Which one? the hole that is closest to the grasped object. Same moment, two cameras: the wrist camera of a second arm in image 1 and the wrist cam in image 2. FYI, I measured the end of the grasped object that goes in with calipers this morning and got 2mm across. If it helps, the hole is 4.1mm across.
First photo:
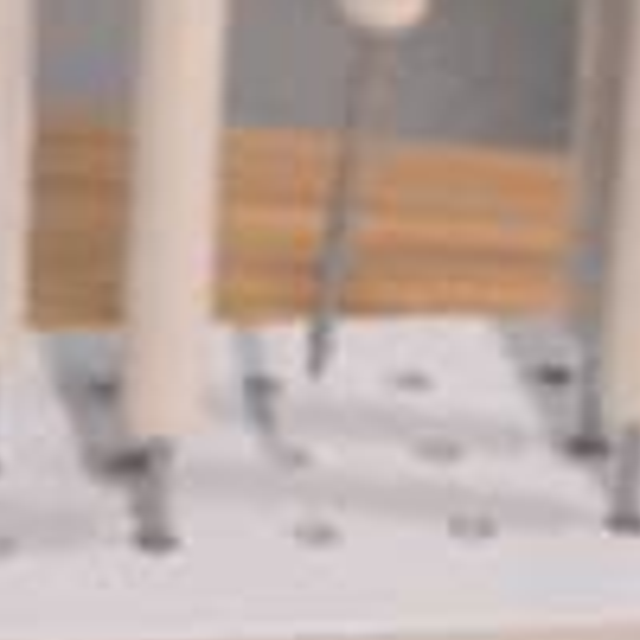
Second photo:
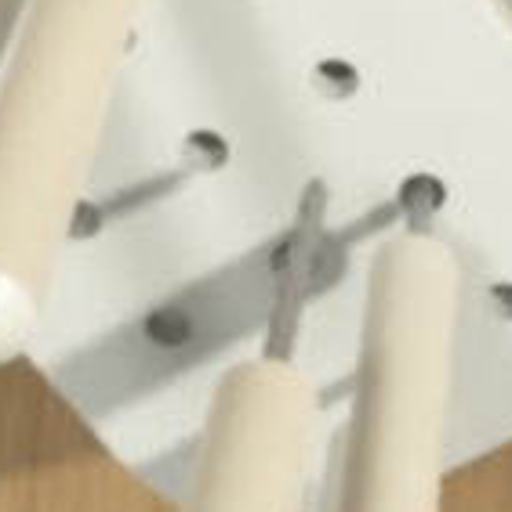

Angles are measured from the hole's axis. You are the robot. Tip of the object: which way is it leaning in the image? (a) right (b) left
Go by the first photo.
b
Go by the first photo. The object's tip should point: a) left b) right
b
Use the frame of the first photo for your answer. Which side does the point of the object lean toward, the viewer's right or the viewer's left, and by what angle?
The viewer's left, 6°
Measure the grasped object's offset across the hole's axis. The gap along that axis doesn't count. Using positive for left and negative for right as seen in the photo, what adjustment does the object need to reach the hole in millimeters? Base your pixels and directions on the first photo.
-0.9 mm
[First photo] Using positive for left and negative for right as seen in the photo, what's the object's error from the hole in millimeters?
+0.9 mm
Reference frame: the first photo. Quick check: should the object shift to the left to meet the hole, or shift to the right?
It should shift to the right.
